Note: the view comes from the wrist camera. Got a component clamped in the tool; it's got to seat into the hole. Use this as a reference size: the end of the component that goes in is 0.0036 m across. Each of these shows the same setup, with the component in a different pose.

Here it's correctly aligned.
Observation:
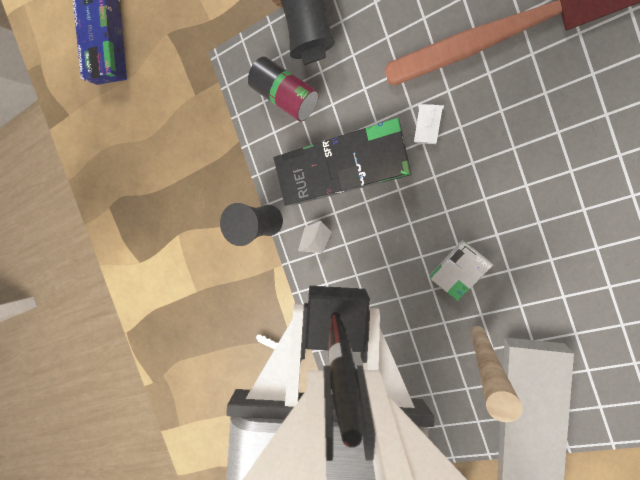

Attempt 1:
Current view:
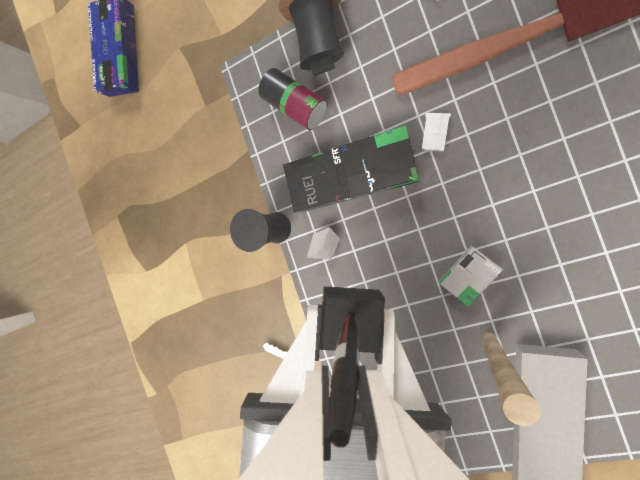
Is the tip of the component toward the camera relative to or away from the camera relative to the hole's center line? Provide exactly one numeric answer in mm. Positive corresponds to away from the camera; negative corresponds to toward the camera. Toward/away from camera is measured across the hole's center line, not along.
-0.1
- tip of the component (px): [350, 316]
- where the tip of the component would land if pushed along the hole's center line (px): [350, 316]

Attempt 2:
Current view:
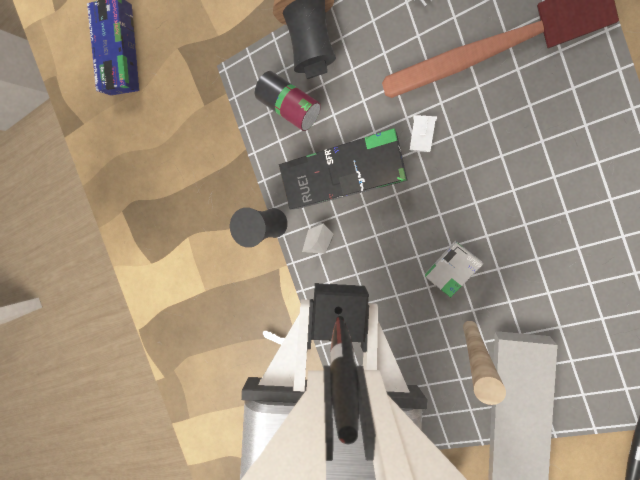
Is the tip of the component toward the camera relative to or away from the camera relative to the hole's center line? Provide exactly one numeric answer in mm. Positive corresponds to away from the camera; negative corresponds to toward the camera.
-2.9
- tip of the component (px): [339, 319]
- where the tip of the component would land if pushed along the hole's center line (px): [337, 305]

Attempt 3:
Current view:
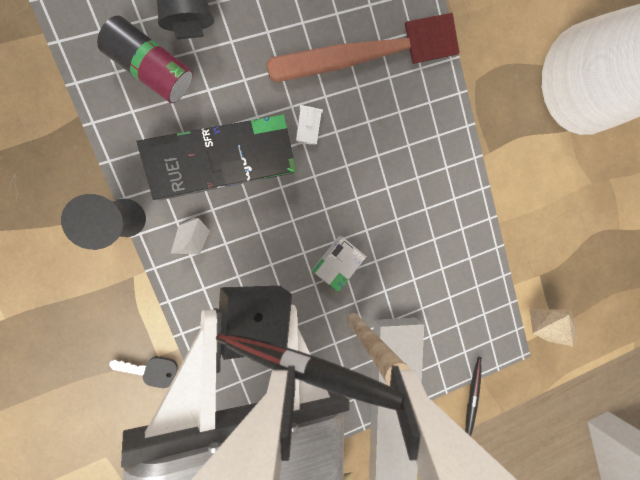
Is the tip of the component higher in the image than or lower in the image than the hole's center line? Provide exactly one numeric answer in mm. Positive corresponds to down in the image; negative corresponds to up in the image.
4.4
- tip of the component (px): [219, 336]
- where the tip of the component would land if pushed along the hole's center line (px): [218, 335]

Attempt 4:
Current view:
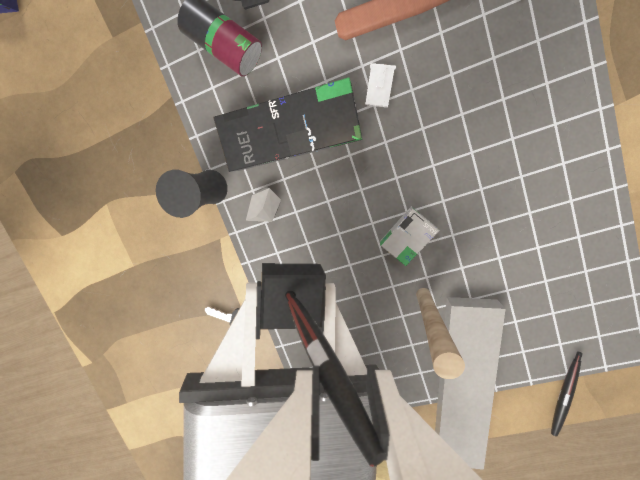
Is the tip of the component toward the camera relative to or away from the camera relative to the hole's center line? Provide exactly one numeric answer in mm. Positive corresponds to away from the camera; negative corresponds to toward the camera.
-1.9
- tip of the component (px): [288, 294]
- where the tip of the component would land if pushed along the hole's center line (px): [288, 291]

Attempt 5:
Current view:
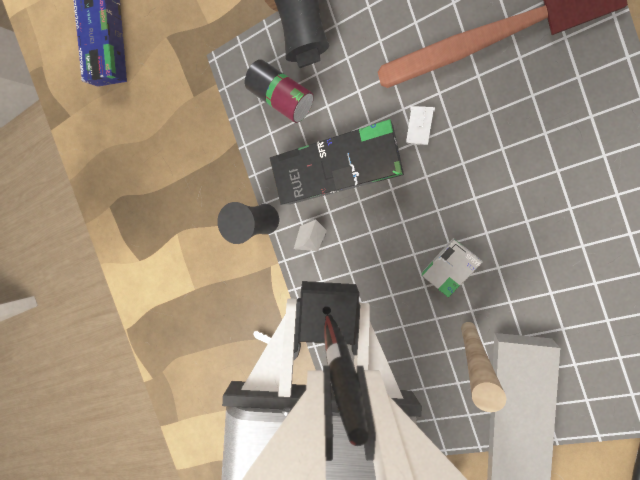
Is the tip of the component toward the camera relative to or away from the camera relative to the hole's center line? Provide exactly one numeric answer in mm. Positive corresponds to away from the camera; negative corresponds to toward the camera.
0.8
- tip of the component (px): [328, 317]
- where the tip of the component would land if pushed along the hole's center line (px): [328, 311]

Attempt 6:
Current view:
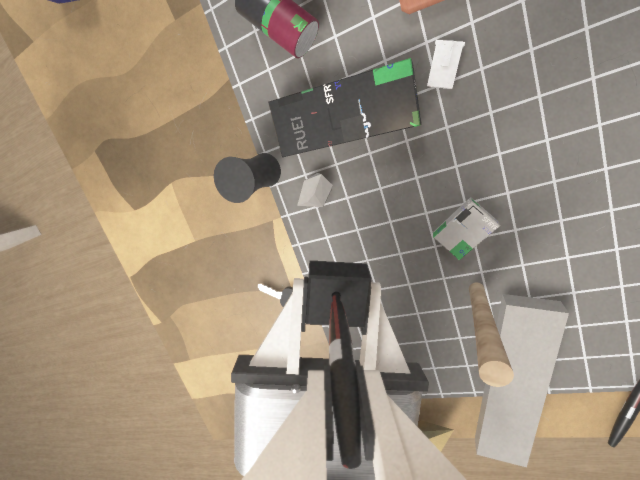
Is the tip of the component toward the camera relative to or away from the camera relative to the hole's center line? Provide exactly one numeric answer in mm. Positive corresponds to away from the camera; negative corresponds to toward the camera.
-0.1
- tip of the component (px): [336, 296]
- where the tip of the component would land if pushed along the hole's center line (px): [336, 295]

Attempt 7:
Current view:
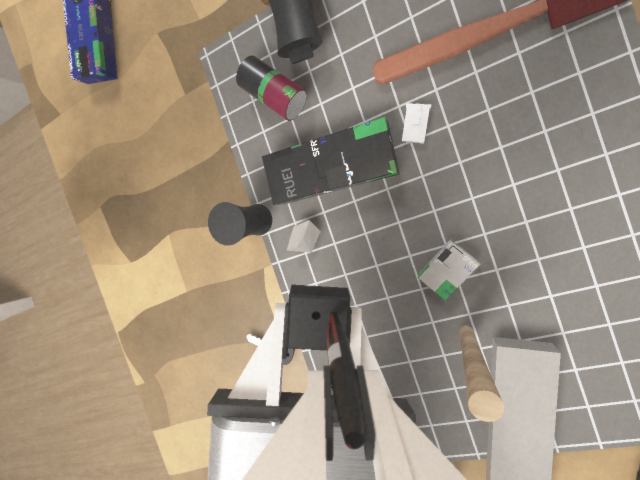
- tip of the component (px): [333, 315]
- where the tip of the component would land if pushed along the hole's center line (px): [333, 315]
